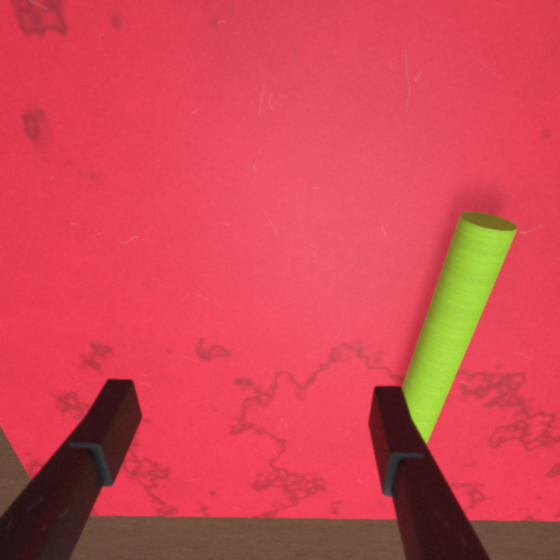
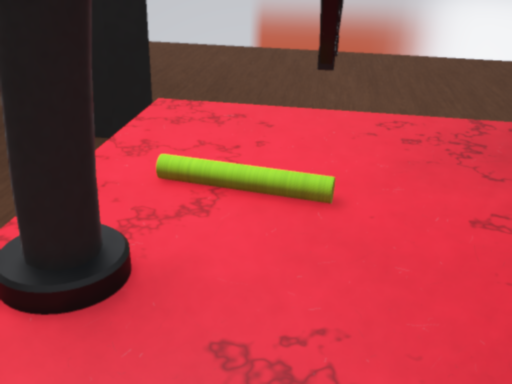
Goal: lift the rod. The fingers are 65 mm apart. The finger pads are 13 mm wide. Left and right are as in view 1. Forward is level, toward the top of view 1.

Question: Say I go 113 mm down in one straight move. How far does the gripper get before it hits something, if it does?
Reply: About 109 mm
